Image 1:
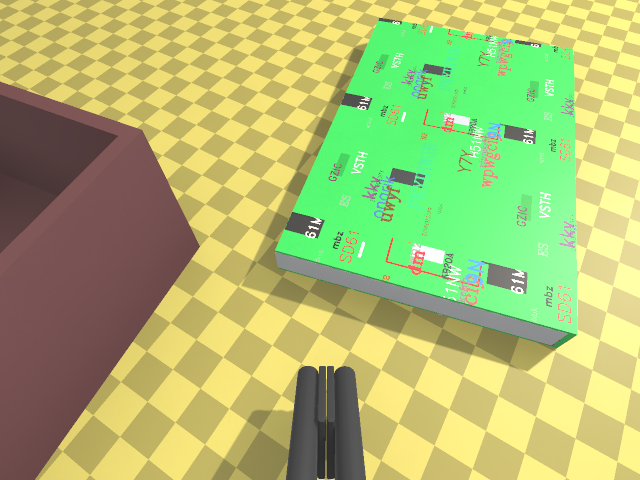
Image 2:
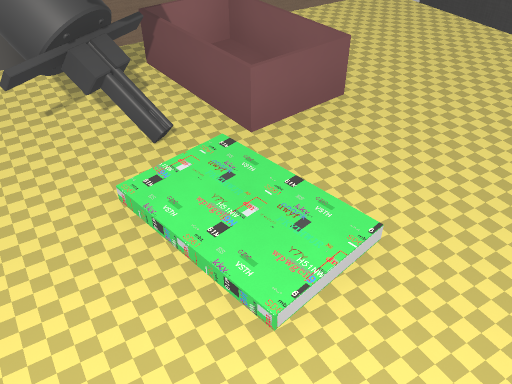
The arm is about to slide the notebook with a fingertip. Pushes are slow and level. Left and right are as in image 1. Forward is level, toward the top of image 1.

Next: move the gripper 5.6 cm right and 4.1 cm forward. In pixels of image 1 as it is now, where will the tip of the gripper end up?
[497, 259]

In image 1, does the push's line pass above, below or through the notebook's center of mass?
Below it

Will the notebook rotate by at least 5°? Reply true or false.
true
